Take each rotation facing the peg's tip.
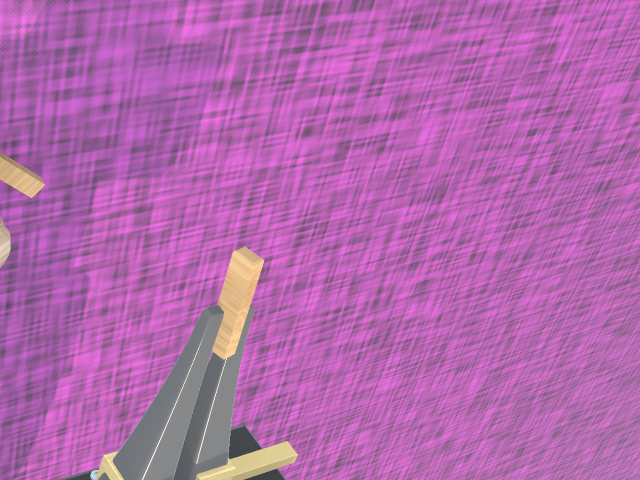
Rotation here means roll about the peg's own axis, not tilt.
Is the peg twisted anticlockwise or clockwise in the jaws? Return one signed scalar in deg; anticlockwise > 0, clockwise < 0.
14
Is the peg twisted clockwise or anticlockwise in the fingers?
Anticlockwise
